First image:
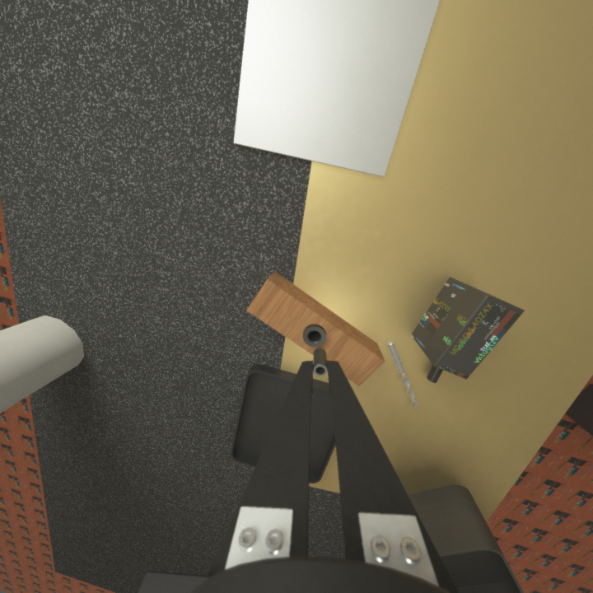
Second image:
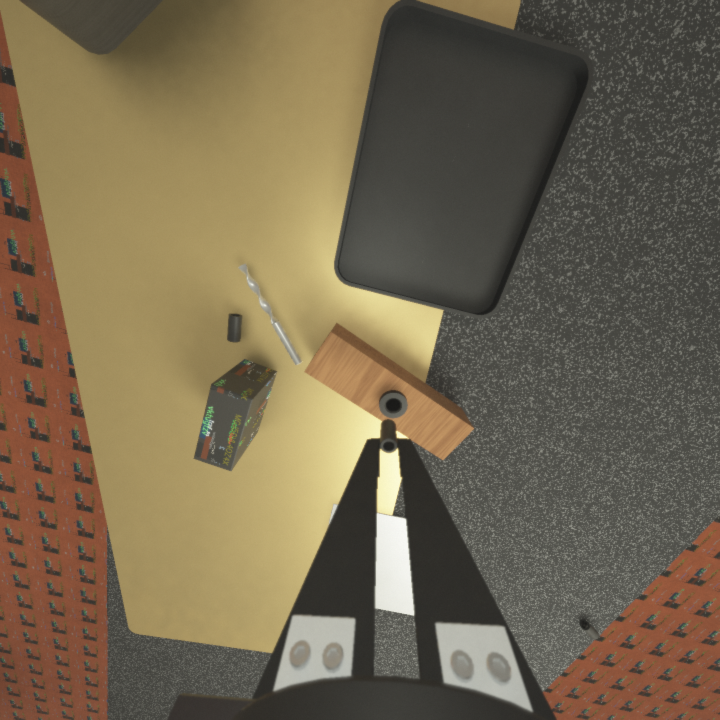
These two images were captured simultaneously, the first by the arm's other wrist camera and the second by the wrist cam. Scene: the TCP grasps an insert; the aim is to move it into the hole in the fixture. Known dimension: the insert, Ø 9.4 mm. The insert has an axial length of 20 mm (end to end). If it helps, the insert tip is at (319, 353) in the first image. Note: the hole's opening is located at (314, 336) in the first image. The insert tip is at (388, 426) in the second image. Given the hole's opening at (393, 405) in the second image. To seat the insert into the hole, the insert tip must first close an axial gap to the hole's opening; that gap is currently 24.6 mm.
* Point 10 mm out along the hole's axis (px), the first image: (313, 343)
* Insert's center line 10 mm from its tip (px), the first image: (320, 361)
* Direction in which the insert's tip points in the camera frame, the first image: [0.08, -0.33, 0.94]
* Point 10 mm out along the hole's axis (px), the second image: (394, 413)
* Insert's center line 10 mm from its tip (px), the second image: (388, 435)
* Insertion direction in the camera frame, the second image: [0.04, -0.33, 0.94]
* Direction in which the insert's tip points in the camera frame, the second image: [0.08, -0.33, 0.94]
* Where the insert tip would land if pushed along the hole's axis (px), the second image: (386, 405)
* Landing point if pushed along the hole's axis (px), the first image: (320, 337)
